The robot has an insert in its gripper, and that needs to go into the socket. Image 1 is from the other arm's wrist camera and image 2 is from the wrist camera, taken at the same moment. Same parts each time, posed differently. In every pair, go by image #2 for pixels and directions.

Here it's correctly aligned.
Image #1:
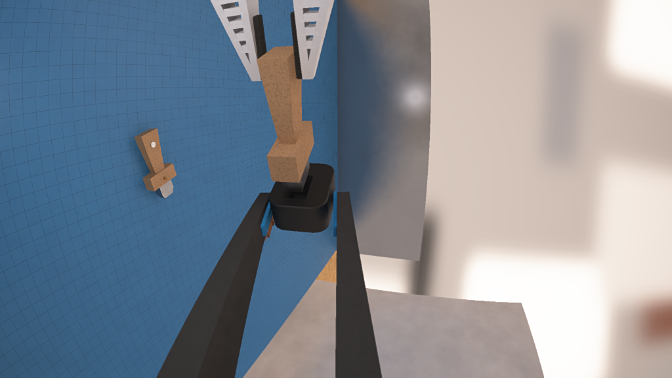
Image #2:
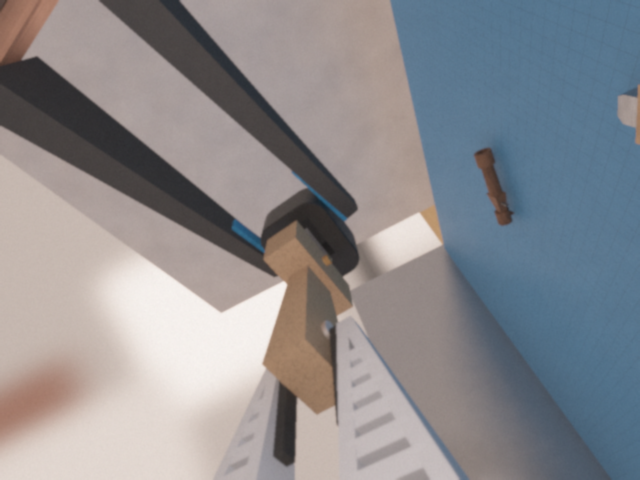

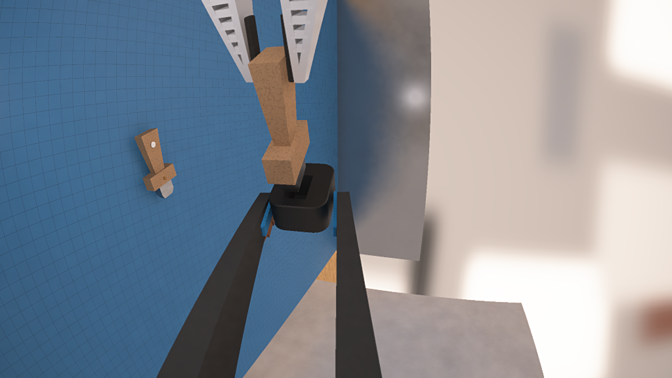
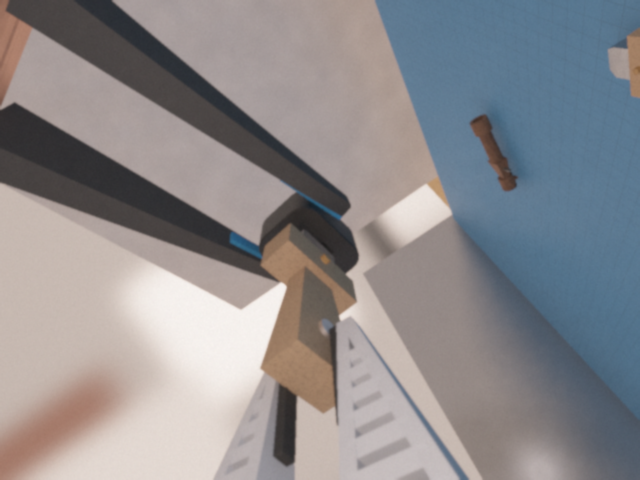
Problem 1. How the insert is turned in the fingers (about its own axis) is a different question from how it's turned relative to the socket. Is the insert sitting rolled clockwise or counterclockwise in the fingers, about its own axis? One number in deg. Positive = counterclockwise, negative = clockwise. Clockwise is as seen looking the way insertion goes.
7.8
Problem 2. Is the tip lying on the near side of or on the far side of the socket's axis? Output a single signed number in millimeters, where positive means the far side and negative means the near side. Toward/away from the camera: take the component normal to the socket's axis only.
-1.4
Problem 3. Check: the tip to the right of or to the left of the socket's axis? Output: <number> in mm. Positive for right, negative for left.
1.0
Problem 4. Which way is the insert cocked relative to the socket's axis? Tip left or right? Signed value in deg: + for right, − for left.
2.0
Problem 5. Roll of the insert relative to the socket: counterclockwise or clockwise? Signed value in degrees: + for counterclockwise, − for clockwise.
0.3
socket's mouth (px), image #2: (307, 246)
